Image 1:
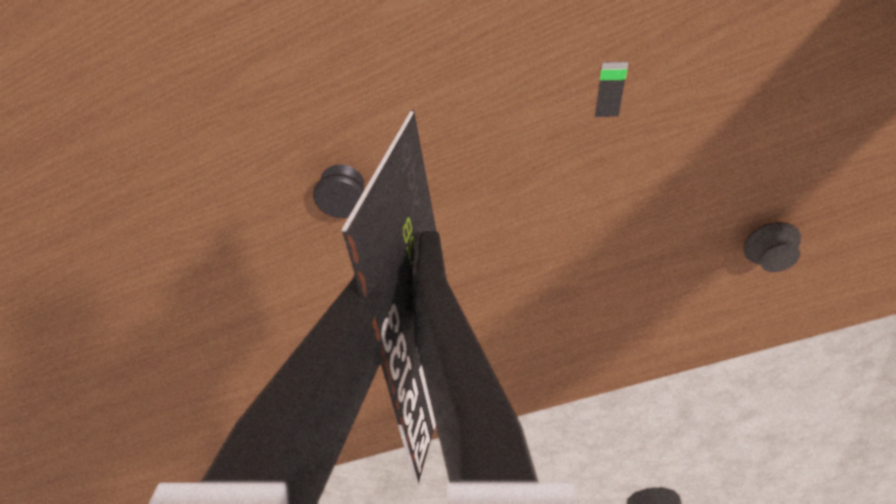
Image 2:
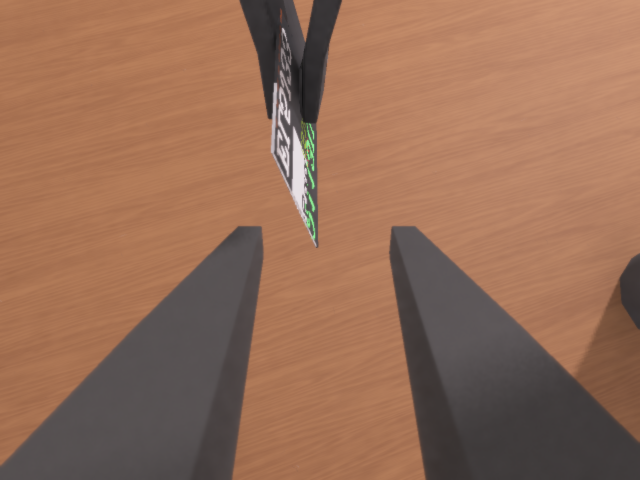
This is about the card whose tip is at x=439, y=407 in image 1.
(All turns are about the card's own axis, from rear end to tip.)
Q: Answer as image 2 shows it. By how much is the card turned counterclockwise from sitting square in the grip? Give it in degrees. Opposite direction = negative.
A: +12.3
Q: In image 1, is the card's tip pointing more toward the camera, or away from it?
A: Away
